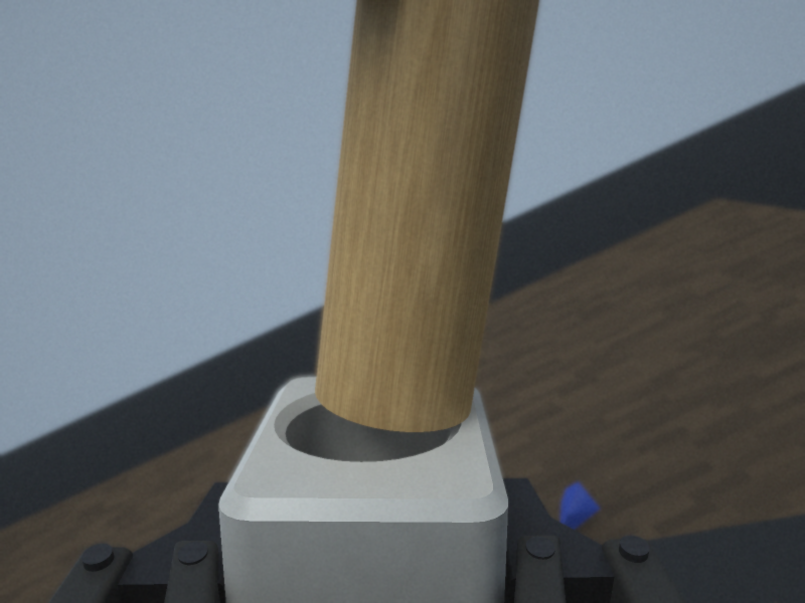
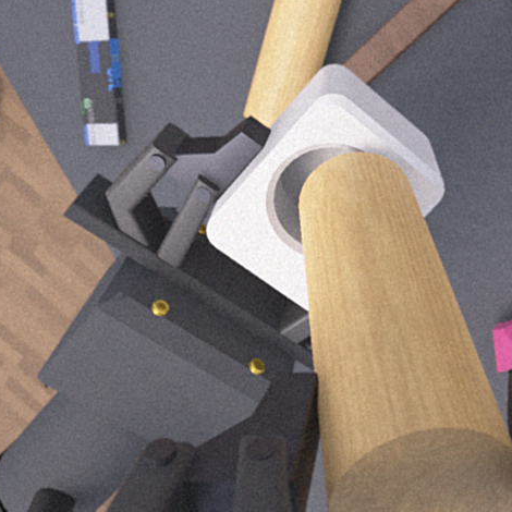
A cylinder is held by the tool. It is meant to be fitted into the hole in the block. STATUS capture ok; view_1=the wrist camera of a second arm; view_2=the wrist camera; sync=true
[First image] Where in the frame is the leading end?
[393, 396]
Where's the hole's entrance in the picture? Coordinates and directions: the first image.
[368, 418]
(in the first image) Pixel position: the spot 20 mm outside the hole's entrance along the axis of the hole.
[366, 316]
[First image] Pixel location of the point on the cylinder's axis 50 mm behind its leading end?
[428, 137]
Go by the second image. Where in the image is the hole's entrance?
[331, 203]
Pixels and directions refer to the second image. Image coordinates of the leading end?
[356, 203]
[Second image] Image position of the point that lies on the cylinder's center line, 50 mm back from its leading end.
[384, 319]
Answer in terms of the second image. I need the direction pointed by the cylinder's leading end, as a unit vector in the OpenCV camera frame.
[-0.20, -0.46, 0.86]
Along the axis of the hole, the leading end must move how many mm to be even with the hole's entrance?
2.2 mm
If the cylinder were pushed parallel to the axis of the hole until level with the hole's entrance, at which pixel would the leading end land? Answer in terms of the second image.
[356, 200]
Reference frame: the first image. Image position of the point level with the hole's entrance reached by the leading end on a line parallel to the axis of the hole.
[393, 407]
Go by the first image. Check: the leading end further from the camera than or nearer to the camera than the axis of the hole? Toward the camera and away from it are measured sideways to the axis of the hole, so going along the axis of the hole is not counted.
further
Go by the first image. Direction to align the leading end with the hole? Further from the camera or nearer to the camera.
nearer
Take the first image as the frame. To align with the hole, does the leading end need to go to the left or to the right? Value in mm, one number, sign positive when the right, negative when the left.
-4.8
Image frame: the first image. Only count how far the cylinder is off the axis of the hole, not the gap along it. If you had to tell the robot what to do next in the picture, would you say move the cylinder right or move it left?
I'd say move it left.
